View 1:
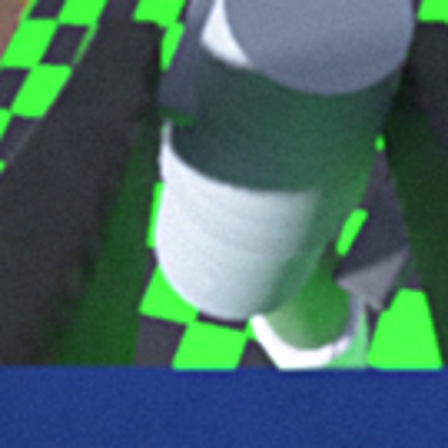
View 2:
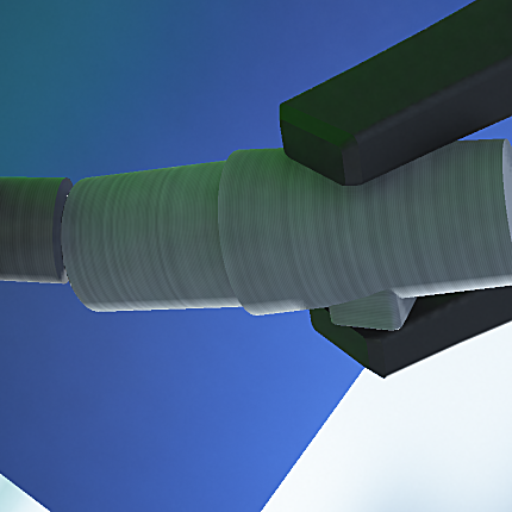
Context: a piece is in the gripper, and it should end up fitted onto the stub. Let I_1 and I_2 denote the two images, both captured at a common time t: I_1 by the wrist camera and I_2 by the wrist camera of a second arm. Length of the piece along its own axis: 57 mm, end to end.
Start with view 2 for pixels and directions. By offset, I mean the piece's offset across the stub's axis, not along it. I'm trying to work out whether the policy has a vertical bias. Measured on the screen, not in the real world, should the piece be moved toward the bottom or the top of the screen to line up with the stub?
Top
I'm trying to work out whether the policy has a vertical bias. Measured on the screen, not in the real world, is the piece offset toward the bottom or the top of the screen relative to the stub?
Bottom
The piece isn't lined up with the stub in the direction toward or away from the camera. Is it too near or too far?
Too far
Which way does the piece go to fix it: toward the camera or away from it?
Toward the camera, 4.9 mm.
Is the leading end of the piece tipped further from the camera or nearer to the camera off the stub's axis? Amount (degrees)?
further, 16°
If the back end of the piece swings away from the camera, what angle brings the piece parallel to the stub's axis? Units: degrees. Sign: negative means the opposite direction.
16
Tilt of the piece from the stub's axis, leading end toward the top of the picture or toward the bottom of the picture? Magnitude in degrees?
down, 6°
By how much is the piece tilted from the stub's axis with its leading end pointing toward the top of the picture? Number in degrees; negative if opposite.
-6
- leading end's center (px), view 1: [236, 239]
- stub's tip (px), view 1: [272, 221]
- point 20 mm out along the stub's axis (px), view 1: [257, 183]
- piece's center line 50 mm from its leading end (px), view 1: [304, 46]
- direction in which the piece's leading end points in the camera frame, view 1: [-0.13, 0.57, 0.81]
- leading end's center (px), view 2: [93, 244]
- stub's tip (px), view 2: [66, 230]
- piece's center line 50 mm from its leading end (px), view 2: [450, 215]
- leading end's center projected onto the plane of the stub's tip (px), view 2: [73, 243]
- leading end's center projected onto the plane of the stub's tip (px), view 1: [239, 244]
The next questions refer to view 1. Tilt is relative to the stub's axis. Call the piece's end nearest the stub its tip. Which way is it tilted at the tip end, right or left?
left
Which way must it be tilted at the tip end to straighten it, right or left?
right
